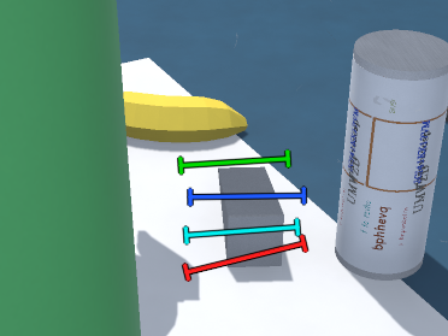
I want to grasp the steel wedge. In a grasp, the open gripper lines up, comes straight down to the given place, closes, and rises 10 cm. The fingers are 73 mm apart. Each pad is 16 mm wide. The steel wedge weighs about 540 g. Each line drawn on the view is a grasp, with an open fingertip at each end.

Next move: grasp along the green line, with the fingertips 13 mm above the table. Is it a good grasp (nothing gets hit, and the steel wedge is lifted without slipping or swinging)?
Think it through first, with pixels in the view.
Open fingertips: (180, 165) and (287, 158)
Way in: clear.
Between the pads: nothing. They close 5 mm short of it.
Answer: No.
